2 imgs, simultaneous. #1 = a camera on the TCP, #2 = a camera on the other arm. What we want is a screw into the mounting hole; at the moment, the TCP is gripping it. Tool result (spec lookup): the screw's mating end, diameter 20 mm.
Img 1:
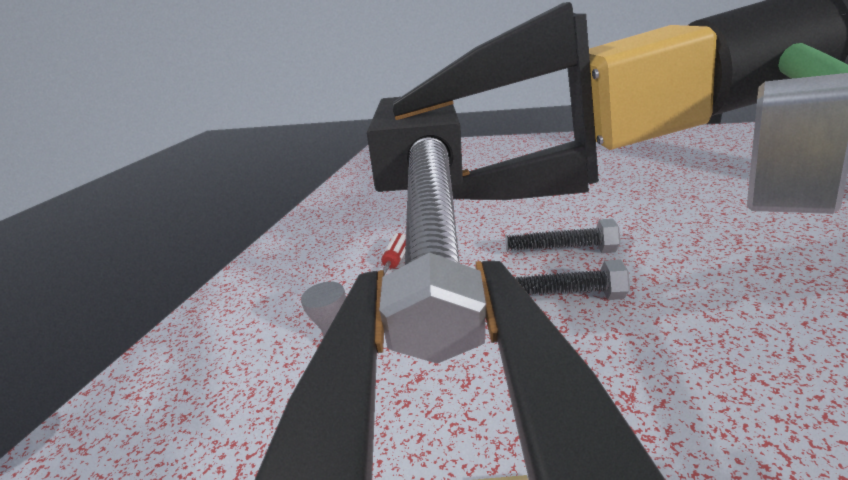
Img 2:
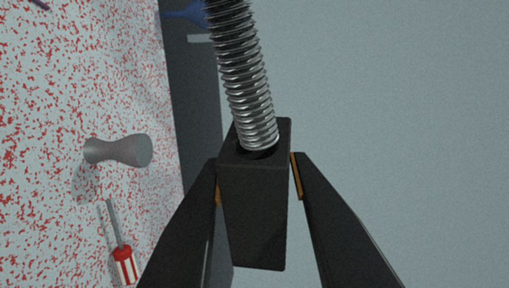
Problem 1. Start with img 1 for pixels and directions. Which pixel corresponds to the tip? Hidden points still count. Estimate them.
(428, 154)

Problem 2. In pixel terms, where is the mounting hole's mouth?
(430, 157)

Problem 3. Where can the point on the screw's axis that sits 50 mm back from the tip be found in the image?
(430, 210)

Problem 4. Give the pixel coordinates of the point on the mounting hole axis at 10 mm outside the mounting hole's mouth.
(430, 164)

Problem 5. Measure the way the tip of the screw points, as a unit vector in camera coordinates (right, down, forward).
[-0.01, -0.62, 0.78]

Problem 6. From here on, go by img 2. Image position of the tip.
(260, 140)

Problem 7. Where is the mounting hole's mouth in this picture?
(254, 145)

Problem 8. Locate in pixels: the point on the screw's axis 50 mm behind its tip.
(233, 34)

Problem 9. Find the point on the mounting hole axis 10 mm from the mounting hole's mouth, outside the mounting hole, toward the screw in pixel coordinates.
(253, 128)

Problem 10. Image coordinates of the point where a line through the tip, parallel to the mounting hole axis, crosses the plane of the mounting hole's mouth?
(260, 144)

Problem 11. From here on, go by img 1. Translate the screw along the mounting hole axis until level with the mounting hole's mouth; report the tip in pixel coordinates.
(428, 153)

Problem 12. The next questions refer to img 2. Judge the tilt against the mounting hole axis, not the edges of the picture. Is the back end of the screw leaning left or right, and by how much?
Left, 10°

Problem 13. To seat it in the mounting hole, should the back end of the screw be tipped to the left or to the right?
right

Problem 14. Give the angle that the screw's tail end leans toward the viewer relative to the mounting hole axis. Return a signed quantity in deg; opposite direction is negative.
-2

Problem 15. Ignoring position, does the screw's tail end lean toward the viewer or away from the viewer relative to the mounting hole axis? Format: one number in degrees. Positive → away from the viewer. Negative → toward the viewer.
2
